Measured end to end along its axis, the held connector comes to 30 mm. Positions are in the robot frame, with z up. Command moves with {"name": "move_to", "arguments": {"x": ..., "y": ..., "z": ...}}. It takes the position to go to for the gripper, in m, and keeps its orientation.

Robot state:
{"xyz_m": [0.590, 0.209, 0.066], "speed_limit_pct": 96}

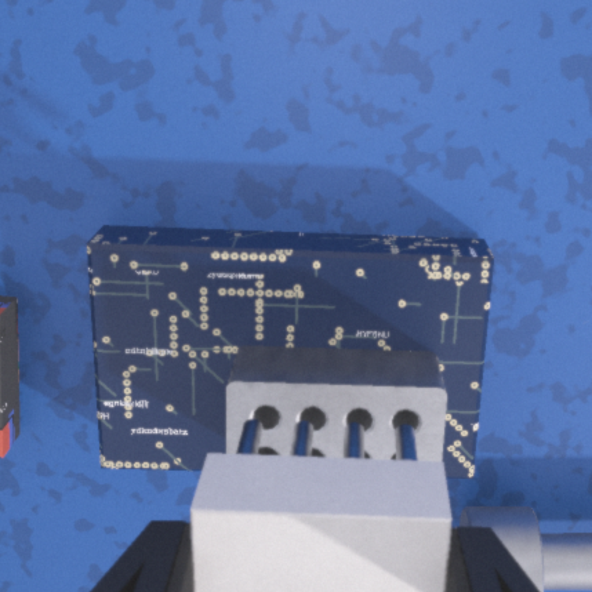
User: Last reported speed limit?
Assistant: 96%
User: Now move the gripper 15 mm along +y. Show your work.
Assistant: Now at [0.590, 0.209, 0.066]
Move by [0.000, 0.015, 0.000]
x: 0.590 + 0.000 = 0.590
y: 0.209 + 0.015 = 0.224
z: 0.066 + 0.000 = 0.066
=> {"name": "move_to", "arguments": {"x": 0.590, "y": 0.224, "z": 0.066}}
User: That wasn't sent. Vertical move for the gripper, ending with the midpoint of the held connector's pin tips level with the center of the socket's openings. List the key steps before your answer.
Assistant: Now at [0.590, 0.209, 0.066]
Move by [0.000, 0.000, -0.012]
x: 0.590 + 0.000 = 0.590
y: 0.209 + 0.000 = 0.209
z: 0.066 - 0.012 = 0.054
=> {"name": "move_to", "arguments": {"x": 0.590, "y": 0.209, "z": 0.054}}
